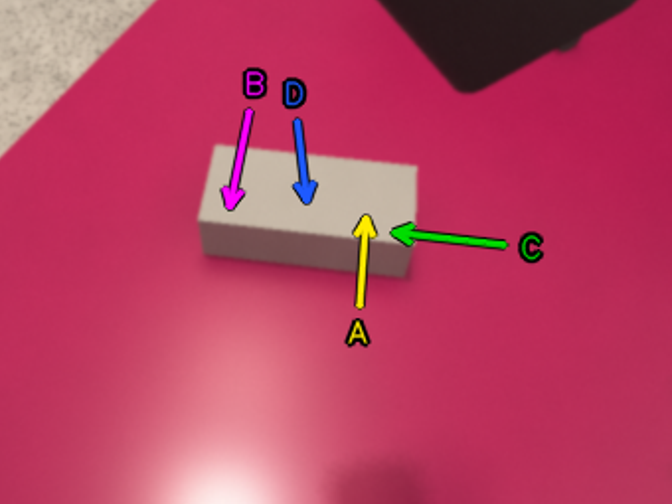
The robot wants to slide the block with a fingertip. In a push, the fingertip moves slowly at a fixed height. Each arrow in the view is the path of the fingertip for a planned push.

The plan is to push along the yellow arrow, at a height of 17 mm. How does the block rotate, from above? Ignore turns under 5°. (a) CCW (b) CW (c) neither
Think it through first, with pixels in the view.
The push goes from (359, 305) to (366, 218).
In the view, it goes mostly up.
The center of mass is at (308, 210). Projected to the push's height, it's at (309, 206).
The push's line passes right of the center of mass.
Pushing up, right of the center of mass, turns it counterclockwise.
Answer: a
